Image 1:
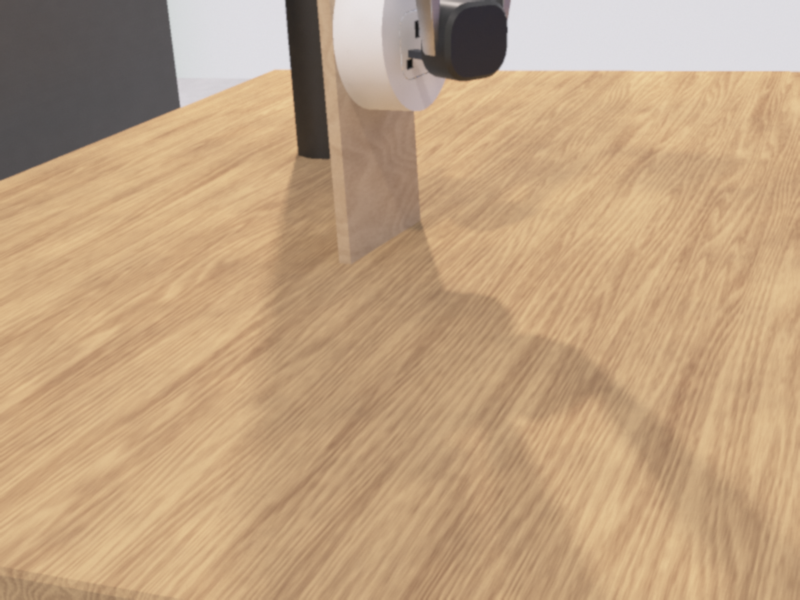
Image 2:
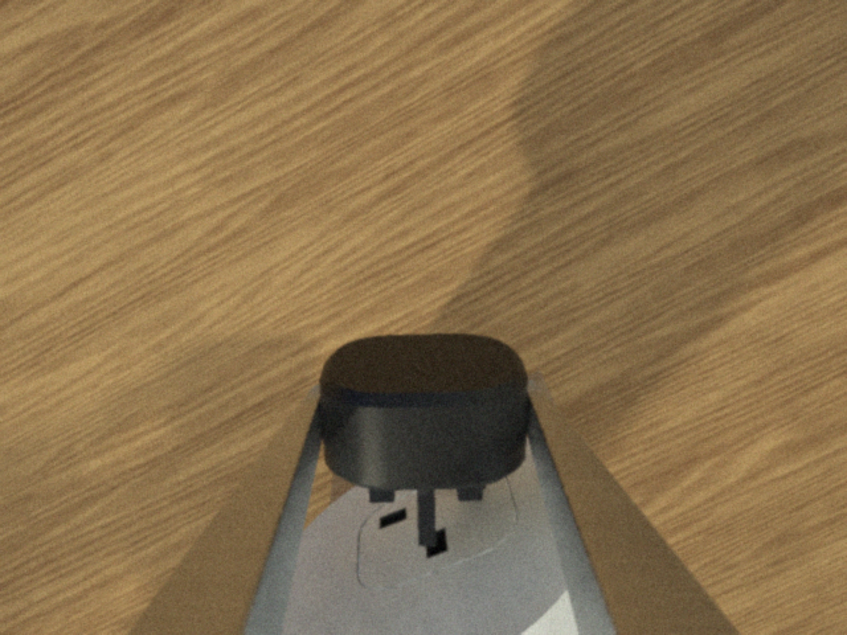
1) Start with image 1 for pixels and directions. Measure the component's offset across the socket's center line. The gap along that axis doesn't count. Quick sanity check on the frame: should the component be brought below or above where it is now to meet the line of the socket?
Below
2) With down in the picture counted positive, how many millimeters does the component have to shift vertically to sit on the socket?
5 mm
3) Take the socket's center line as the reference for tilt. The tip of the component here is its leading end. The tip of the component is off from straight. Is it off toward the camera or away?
away
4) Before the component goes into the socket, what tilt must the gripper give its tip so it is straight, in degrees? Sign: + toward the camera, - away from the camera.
+21°
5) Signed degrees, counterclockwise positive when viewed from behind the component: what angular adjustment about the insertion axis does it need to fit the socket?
+2
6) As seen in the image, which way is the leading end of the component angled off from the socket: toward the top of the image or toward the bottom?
top
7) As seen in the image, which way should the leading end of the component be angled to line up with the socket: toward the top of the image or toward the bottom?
bottom
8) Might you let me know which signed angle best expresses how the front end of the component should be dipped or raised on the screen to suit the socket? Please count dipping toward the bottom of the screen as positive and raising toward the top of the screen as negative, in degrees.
+5°
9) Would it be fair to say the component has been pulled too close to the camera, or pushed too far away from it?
pulled
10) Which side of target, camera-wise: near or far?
Near.
